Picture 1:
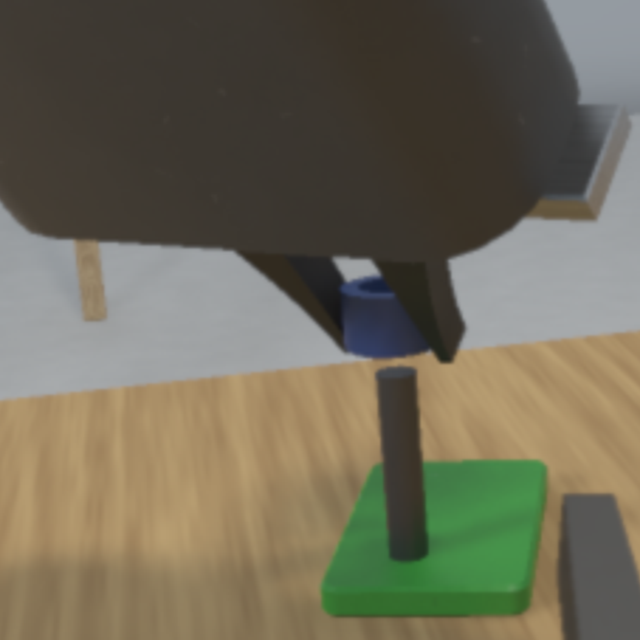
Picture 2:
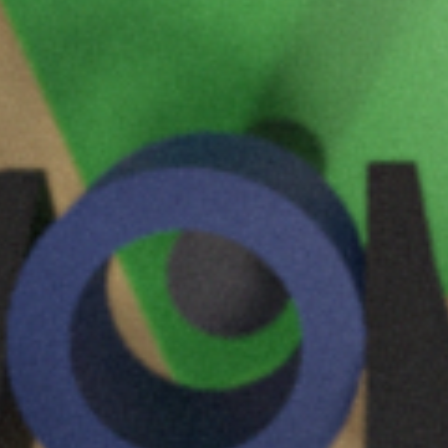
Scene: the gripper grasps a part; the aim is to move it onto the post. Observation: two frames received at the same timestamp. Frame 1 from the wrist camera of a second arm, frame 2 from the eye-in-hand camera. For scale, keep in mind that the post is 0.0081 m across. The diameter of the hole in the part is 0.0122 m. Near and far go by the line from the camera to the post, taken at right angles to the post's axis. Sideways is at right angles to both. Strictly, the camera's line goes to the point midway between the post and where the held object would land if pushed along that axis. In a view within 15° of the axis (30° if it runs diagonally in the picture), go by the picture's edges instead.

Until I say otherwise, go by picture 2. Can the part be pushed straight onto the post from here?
Yes. It's lined up and straight, so guide it straight on.
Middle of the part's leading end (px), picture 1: (393, 345)
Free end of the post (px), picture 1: (395, 371)
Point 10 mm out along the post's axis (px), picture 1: (392, 321)
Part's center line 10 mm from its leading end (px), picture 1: (389, 295)
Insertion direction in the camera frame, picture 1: [0.07, 0.96, 0.28]
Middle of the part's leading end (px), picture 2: (212, 287)
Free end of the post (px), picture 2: (230, 275)
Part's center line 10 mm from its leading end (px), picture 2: (190, 334)
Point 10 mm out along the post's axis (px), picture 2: (211, 318)
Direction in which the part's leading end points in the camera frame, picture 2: [-0.01, -0.09, 1.00]
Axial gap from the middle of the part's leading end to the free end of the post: 5 mm
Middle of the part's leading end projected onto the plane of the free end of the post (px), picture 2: (222, 266)
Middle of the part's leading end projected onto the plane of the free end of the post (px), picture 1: (395, 370)
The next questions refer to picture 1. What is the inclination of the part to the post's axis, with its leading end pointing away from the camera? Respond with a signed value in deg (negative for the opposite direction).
0
